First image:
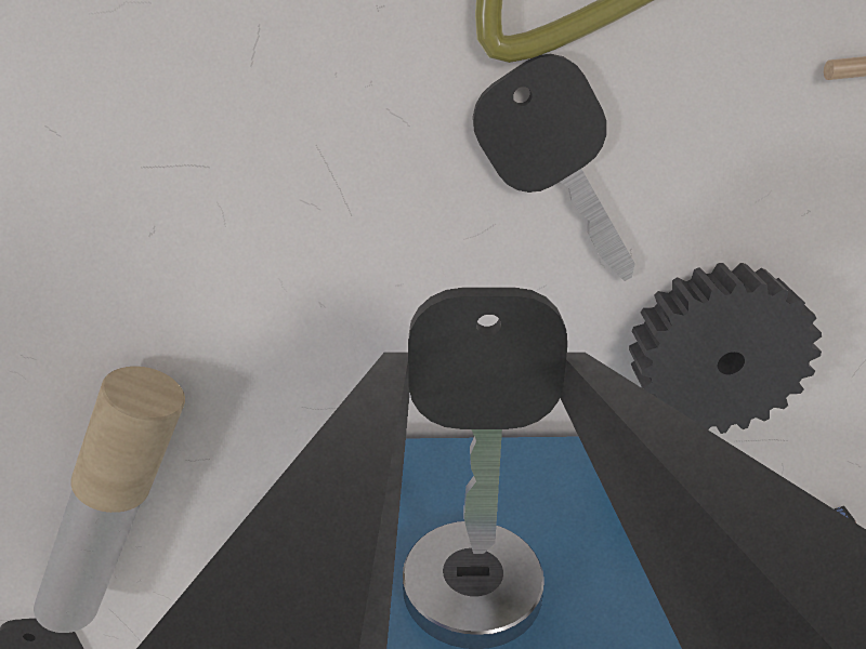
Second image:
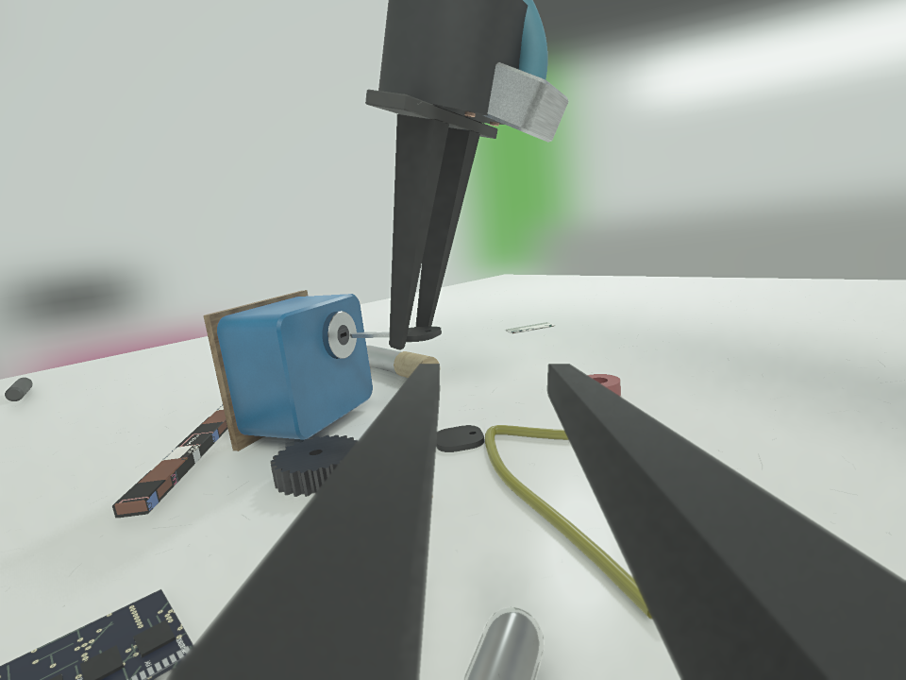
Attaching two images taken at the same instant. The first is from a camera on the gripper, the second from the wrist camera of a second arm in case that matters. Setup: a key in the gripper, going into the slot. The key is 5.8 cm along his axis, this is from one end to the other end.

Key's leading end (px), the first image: (478, 549)
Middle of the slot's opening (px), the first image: (473, 571)
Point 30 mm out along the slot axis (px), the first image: (477, 457)
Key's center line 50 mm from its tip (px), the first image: (487, 334)
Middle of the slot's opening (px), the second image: (343, 334)
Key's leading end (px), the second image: (351, 335)
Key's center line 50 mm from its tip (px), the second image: (424, 333)
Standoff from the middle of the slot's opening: 6.3 mm
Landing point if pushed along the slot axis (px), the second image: (342, 335)
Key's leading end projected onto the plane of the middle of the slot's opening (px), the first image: (477, 571)
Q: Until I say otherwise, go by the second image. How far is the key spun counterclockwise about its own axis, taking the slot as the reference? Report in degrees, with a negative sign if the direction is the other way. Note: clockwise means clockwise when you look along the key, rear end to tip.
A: -1
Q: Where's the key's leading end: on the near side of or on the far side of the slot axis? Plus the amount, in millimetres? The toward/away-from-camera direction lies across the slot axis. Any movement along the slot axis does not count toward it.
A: Near side, 0.8 mm
